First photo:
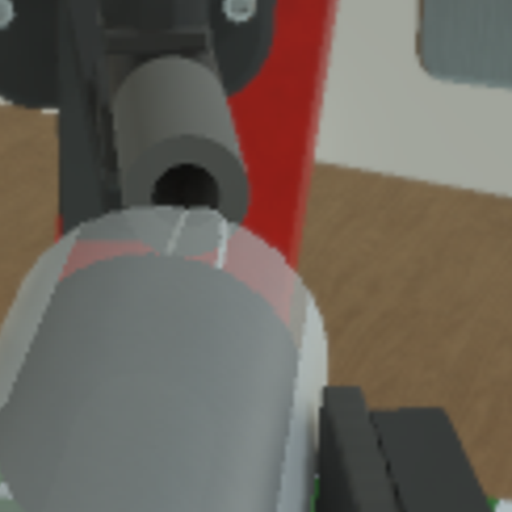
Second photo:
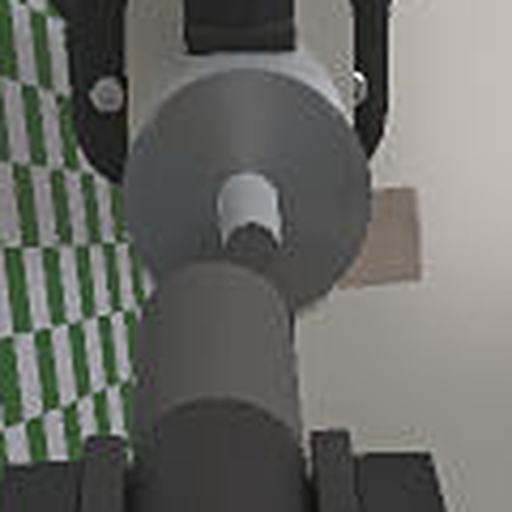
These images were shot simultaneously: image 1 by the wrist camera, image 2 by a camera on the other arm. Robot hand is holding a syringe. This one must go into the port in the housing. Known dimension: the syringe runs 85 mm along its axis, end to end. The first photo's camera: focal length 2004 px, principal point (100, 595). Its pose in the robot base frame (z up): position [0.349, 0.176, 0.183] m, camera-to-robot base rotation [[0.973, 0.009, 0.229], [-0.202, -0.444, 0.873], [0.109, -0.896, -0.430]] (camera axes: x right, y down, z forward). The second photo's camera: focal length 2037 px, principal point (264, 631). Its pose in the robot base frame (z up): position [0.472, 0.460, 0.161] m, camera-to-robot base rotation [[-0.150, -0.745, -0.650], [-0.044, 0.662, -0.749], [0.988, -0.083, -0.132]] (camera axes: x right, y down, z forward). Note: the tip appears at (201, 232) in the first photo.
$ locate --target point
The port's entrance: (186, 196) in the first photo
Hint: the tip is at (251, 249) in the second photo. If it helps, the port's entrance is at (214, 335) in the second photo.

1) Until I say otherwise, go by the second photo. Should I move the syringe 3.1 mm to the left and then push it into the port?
Not yet. Tilt the syringe's rear end 10° toward the viewer, pivoting on its tip. Then make that move, and push it straight in.
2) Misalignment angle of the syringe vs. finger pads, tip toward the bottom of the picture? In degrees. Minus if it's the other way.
-10
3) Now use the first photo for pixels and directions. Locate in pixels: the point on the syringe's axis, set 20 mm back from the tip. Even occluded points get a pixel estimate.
(172, 336)
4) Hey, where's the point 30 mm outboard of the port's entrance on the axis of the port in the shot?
(213, 343)
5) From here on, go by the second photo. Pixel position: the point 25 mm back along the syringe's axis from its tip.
(247, 196)
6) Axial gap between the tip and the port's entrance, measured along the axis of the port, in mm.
16.1 mm
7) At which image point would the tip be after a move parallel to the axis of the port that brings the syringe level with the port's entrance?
(257, 333)
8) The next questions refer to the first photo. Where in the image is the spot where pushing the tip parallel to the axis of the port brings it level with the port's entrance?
(187, 162)
